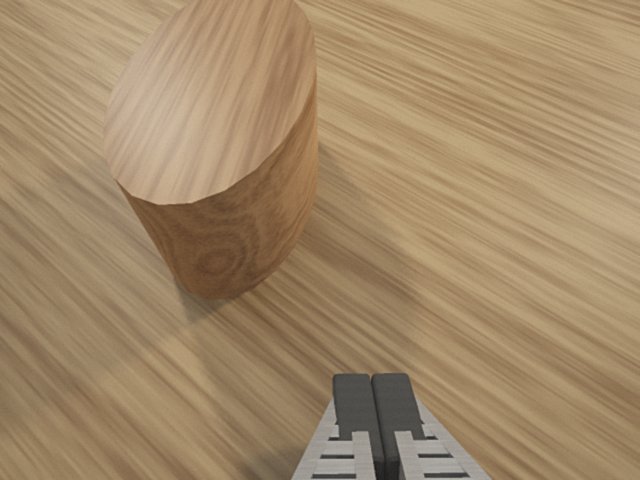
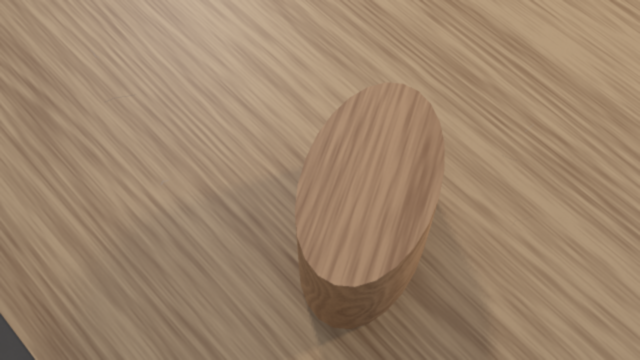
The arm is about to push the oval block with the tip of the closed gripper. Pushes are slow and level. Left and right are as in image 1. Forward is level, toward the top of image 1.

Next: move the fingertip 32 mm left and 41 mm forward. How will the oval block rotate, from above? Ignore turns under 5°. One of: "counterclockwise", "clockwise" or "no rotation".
clockwise
